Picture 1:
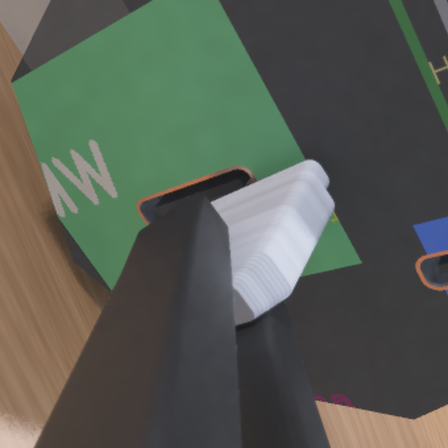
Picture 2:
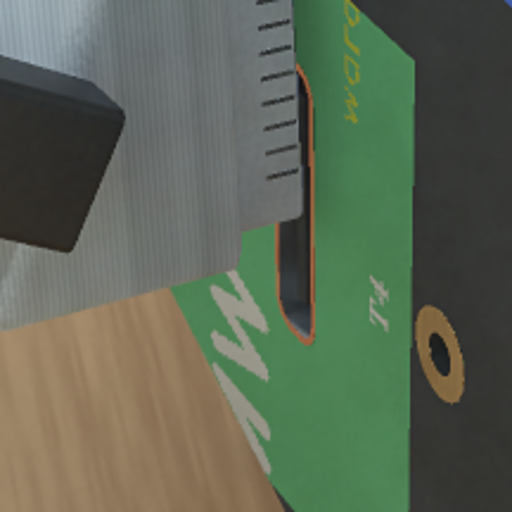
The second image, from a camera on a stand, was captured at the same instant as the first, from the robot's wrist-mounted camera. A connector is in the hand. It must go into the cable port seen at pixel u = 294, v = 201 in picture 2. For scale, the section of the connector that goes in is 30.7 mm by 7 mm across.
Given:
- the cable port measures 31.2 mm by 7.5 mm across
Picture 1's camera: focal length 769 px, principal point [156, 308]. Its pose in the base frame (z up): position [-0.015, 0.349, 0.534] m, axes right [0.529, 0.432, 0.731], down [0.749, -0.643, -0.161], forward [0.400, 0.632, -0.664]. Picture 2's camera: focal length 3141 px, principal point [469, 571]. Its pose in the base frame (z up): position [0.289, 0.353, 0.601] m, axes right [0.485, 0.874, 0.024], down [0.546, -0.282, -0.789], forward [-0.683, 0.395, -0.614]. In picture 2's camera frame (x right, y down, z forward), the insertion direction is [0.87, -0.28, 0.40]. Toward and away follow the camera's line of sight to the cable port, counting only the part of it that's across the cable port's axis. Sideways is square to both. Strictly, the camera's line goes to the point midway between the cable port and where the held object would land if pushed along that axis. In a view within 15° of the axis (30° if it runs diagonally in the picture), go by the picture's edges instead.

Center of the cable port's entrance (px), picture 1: [195, 200]
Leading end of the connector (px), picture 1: [262, 196]
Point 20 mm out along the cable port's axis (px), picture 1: [156, 254]
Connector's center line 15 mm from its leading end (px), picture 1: [235, 239]
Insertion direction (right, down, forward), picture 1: [0.43, -0.64, 0.63]
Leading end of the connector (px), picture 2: [282, 70]
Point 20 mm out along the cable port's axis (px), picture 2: [115, 248]
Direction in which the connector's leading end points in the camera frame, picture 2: [0.87, -0.28, 0.39]
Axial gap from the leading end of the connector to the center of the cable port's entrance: 2.5 mm
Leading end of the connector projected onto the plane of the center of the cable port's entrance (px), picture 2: [305, 64]
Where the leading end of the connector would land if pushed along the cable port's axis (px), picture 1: [266, 190]
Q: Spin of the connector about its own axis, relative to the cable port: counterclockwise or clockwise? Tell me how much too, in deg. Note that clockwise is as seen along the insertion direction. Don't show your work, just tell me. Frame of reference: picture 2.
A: Counterclockwise, 5°
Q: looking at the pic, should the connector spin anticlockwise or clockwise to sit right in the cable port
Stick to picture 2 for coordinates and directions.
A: clockwise
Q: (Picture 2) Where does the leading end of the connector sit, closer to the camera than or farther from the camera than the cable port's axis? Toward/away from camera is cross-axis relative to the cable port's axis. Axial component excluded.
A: Closer
